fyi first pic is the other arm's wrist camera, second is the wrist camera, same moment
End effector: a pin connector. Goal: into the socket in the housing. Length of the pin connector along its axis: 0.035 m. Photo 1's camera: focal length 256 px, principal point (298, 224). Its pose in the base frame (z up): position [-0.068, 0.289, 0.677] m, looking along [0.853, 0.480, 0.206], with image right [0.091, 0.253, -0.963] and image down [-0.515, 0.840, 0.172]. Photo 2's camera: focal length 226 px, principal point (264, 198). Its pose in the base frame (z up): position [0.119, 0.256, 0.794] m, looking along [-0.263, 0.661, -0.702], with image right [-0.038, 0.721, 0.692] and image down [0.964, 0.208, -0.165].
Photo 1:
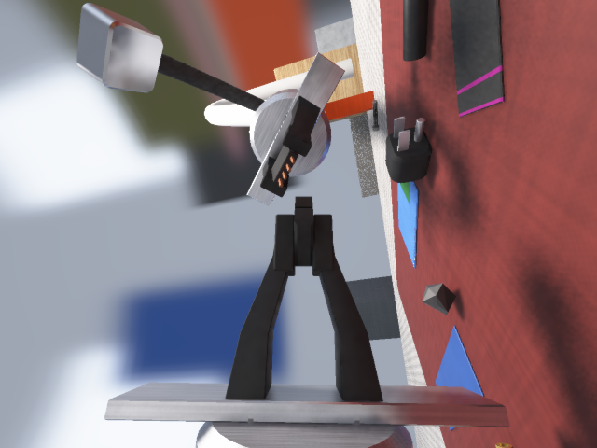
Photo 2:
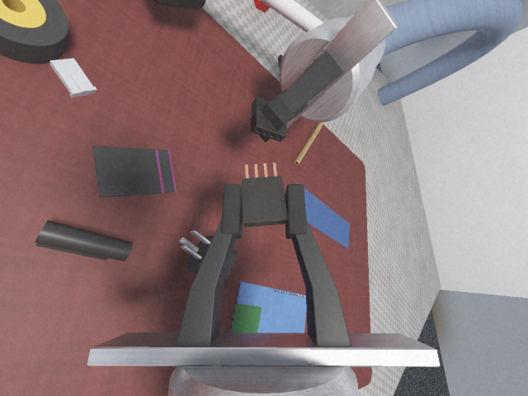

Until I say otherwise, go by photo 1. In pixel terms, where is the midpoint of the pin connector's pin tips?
(287, 174)

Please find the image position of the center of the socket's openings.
(303, 217)

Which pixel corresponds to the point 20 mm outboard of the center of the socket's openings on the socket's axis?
(303, 199)

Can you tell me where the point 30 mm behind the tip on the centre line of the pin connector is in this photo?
(283, 159)

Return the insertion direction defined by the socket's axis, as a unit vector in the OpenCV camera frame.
[-0.02, 0.52, -0.86]

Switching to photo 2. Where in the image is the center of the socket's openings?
(269, 134)

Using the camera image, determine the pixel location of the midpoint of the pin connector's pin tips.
(260, 164)

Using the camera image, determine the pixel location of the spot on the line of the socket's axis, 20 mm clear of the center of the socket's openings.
(269, 162)

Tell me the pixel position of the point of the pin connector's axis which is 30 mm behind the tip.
(264, 214)

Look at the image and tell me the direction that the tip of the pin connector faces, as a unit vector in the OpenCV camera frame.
[-0.08, -0.89, 0.44]

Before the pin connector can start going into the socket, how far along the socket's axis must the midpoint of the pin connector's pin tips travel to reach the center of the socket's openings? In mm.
28.8 mm

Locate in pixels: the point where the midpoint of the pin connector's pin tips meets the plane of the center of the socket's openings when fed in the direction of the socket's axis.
(260, 120)

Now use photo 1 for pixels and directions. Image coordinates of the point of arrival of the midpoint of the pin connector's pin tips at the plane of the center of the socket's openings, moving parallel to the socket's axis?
(284, 196)

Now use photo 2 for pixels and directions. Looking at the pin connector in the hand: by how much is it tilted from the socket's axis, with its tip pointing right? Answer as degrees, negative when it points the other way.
-5

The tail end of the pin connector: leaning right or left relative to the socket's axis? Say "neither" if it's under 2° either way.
right

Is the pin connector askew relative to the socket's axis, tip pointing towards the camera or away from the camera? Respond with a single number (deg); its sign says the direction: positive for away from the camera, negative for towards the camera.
7

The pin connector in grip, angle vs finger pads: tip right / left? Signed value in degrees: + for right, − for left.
-5

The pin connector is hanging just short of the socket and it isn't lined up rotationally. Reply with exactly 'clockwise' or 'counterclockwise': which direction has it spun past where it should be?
counterclockwise

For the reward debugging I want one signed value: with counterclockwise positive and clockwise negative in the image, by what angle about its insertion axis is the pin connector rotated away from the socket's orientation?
30°

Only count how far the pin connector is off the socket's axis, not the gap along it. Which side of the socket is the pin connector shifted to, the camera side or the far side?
The camera side, 13.7 mm.

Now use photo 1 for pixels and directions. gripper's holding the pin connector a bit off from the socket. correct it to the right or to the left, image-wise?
to the right

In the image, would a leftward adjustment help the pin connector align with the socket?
No

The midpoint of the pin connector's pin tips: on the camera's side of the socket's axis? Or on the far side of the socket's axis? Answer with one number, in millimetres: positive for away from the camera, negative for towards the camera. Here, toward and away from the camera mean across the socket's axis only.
-10.6

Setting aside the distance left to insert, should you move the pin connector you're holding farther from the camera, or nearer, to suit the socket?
Farther
